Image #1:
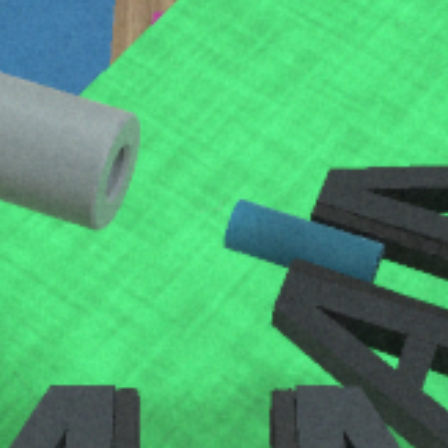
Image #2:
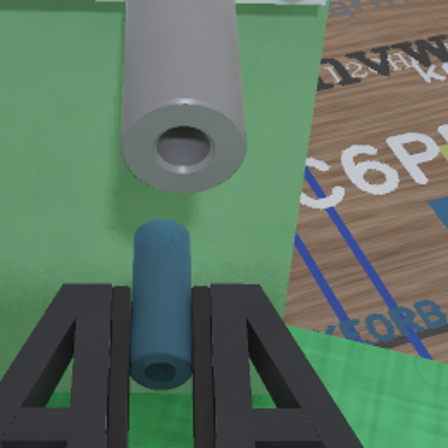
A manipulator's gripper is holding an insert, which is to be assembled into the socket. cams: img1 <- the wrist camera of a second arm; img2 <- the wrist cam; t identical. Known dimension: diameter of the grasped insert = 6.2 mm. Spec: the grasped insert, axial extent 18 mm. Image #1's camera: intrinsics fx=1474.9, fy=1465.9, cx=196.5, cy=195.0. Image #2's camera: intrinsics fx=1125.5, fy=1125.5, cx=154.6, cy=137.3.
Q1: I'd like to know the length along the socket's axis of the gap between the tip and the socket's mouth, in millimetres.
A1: 16

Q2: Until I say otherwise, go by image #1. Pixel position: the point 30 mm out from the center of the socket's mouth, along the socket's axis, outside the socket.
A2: (354, 247)

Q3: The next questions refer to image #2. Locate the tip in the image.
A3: (162, 239)

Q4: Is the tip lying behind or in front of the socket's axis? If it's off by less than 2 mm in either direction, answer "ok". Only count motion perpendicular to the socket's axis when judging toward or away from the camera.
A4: ok

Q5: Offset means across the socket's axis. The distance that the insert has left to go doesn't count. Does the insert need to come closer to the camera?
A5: No.

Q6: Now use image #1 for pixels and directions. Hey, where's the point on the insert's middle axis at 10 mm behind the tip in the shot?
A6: (313, 249)

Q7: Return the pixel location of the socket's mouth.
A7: (118, 173)

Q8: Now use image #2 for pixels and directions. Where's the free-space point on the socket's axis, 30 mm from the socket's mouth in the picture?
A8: (188, 351)

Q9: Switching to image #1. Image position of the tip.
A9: (232, 223)

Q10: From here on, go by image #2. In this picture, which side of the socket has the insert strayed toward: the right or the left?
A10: It has strayed toward the left.

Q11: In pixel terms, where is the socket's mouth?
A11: (183, 150)

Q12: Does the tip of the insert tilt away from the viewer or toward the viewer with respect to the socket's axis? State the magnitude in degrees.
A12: 0.0 degrees

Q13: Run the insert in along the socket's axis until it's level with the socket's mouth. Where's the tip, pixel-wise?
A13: (162, 143)

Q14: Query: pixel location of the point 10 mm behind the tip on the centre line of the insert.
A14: (161, 310)

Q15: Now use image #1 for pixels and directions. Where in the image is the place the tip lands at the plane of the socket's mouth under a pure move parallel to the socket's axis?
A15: (109, 184)
